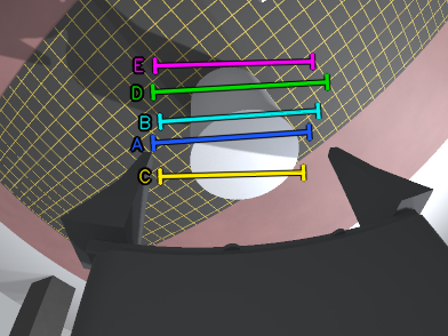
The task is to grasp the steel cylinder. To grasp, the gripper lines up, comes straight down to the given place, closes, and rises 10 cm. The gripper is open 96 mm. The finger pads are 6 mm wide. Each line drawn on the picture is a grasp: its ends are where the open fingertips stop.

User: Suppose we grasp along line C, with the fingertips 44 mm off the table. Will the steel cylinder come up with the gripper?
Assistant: No
